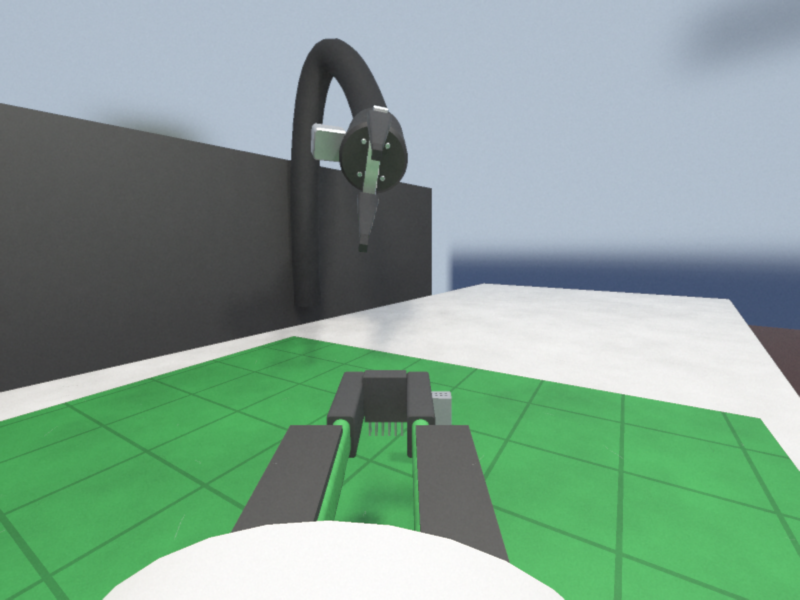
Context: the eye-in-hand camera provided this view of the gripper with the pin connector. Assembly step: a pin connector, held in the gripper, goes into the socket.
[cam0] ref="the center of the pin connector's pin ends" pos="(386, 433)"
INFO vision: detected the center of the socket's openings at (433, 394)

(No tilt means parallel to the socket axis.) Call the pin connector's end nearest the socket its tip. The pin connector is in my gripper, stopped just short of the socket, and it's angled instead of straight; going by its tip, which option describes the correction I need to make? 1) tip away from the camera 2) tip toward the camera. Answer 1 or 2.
2
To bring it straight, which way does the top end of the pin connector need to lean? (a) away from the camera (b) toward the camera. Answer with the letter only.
a
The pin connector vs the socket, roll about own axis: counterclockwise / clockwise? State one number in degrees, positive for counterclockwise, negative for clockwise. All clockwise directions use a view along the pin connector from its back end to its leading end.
3
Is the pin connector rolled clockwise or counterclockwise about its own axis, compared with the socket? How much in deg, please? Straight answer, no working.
3° counterclockwise
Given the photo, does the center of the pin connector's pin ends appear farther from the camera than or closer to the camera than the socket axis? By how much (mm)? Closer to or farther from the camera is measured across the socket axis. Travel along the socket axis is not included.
46.9 mm closer
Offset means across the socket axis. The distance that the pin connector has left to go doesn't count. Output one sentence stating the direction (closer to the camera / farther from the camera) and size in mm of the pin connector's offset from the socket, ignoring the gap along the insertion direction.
The pin connector is 46.9 mm closer to the camera.
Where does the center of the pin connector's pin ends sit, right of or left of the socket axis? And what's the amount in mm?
21.4 mm left
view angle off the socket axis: 66°
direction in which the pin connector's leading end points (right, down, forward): [0.01, 0.97, 0.23]
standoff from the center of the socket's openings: 3.9 mm
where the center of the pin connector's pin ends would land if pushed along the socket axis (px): (386, 442)
